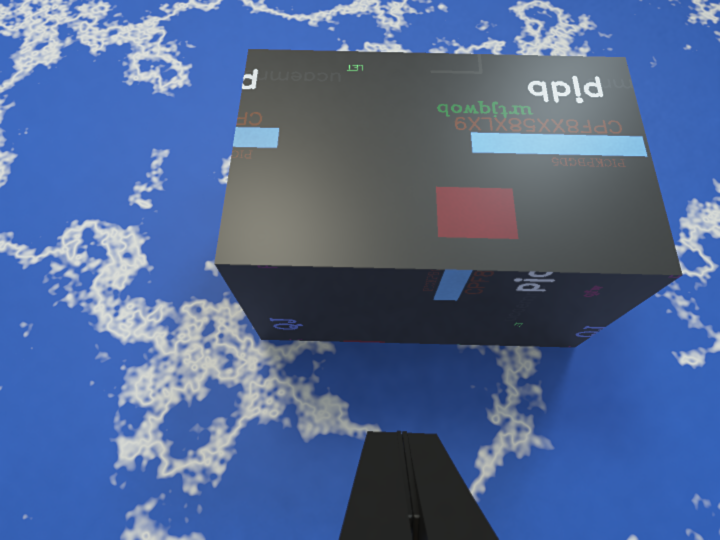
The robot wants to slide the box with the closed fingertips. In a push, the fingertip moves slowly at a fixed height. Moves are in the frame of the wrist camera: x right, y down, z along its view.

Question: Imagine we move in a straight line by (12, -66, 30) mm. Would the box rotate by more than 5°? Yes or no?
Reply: No

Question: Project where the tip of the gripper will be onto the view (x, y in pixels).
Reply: (432, 187)
